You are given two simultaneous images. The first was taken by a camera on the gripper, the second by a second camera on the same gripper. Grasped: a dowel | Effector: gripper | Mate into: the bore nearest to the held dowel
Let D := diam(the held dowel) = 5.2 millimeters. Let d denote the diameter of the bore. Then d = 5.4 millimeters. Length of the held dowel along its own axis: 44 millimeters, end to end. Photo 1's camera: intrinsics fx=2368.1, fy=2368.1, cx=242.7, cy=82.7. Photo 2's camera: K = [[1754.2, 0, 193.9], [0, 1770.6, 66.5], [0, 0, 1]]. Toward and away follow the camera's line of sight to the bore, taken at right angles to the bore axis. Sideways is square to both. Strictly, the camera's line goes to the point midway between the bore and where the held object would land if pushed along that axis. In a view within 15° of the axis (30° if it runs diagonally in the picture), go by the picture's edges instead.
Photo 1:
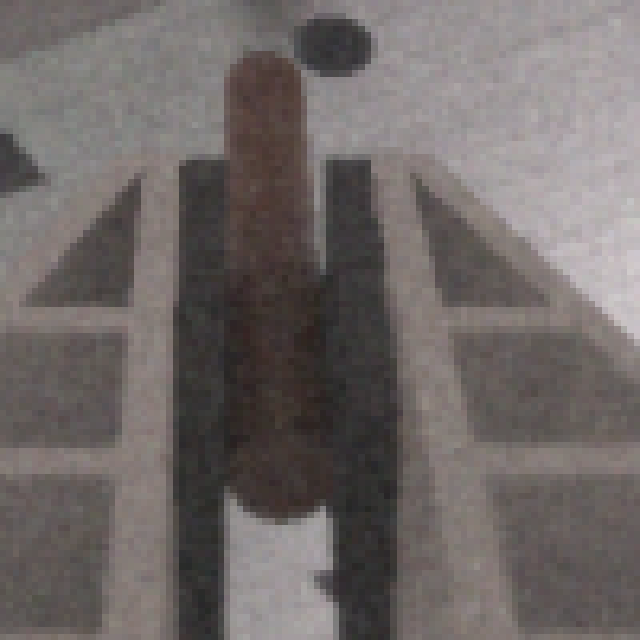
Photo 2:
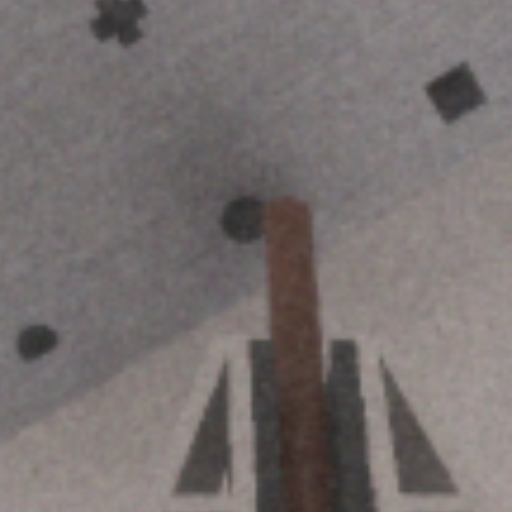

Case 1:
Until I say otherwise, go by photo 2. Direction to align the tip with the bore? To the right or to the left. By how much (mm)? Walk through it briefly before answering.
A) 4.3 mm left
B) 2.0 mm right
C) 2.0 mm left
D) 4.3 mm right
Tip at [287, 215], bore at [245, 220]
Gap along the axis ≈ 2.9 mm
Pushed straight in, it lands at [283, 206]
Its miss has a component of 40.4 px to the right
Scale that way ≈ 9.31 px/mm
Offset = 40.4 / 9.31 = 4.3 mm
So: A
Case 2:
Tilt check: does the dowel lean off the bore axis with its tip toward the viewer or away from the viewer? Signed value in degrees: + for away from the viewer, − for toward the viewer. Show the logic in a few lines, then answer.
If it were straight, the dowel would be seen about 23° from end-on
It's seen about 40° from end-on
Its rear end leans 40 - 23 = 17° away from the viewer, so its tip points toward the viewer
So: -17
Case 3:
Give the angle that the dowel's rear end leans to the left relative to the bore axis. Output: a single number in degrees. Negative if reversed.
12
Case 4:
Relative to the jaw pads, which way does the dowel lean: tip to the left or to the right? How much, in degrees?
0°
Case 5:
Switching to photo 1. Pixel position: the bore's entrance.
[332, 46]
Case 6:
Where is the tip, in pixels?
[264, 88]
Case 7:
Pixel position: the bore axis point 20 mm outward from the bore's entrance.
[307, 278]
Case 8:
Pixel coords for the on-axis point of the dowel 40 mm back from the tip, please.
[280, 430]
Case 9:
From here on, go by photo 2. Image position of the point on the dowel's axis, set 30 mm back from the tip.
[301, 428]
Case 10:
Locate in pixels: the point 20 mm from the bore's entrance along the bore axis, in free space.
[273, 295]
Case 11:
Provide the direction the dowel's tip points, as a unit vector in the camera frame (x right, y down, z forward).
[0.00, -0.58, 0.82]
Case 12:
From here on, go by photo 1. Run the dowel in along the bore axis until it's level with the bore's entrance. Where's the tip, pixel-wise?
[268, 58]
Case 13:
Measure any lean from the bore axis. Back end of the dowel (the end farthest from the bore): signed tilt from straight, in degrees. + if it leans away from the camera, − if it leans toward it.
-19°
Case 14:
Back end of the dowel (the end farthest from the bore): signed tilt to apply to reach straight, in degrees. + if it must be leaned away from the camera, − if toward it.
19°
